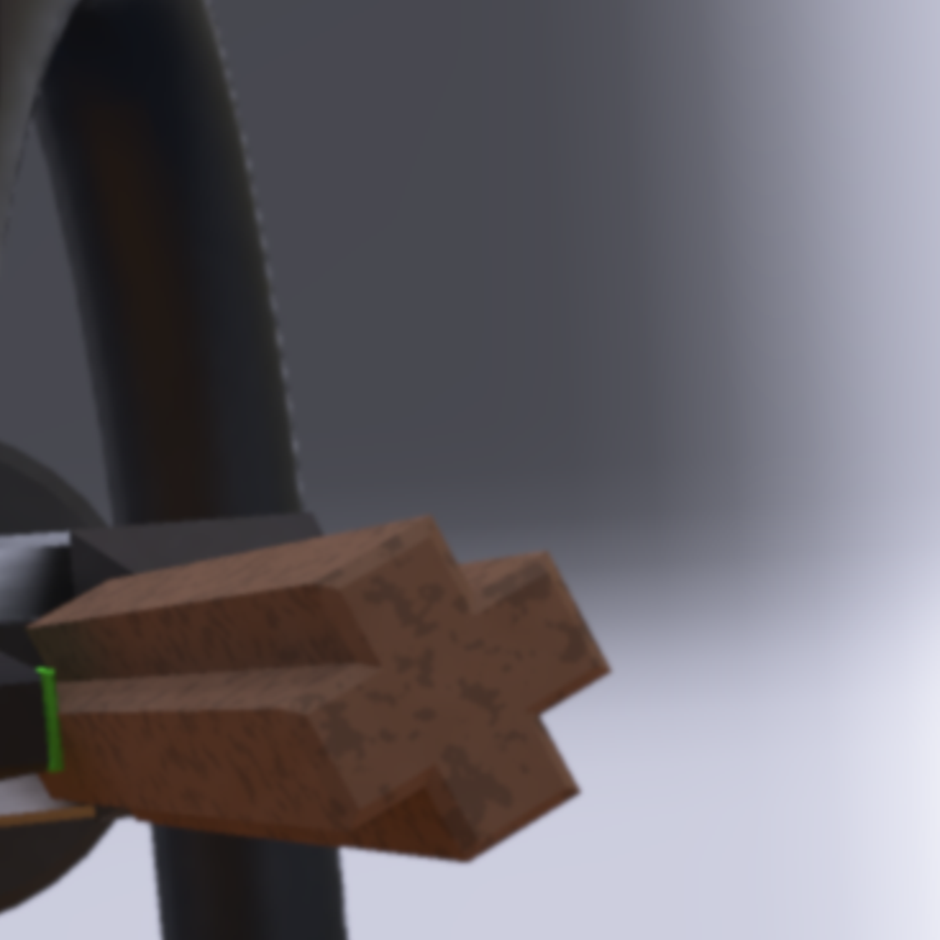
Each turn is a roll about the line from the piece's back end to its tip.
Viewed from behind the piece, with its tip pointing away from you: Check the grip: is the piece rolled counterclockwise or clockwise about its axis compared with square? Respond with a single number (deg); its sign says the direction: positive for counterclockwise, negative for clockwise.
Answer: -24
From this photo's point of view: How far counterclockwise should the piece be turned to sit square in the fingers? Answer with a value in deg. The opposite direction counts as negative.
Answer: -24
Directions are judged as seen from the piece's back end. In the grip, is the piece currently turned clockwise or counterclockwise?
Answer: clockwise
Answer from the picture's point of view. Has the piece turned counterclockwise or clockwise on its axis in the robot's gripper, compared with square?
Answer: counterclockwise
